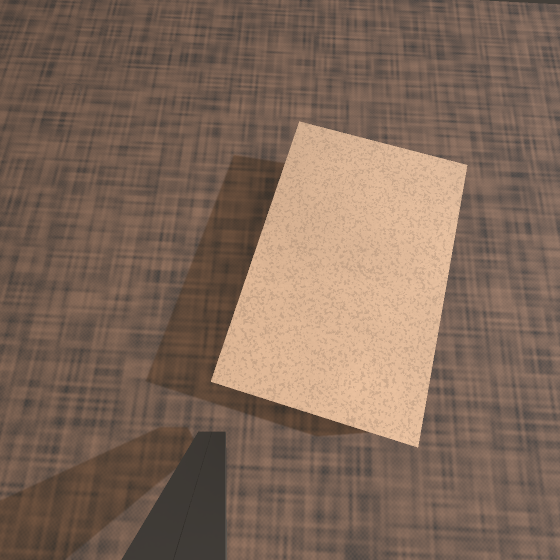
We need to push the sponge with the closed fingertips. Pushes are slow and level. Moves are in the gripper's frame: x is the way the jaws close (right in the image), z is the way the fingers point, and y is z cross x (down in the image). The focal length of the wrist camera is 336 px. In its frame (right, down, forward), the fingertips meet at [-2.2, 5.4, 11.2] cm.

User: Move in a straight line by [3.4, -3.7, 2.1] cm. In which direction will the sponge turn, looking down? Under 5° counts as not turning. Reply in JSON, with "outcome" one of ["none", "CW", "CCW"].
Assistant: {"outcome": "none"}

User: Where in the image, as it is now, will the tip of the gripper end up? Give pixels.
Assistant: [313, 315]
